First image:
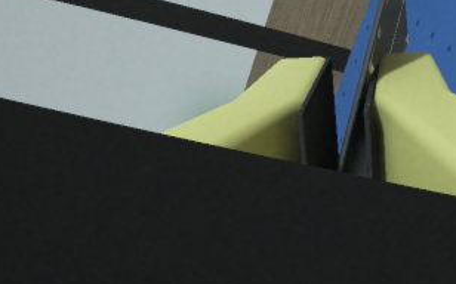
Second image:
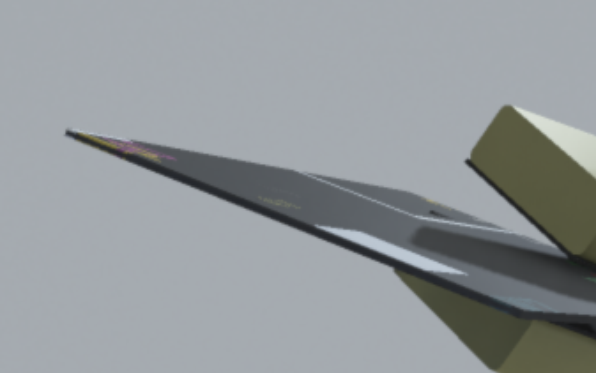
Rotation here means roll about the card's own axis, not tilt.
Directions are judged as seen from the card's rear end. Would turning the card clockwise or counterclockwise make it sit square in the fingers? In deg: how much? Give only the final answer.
17 degrees counterclockwise
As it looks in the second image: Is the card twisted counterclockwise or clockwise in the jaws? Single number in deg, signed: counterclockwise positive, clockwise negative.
17
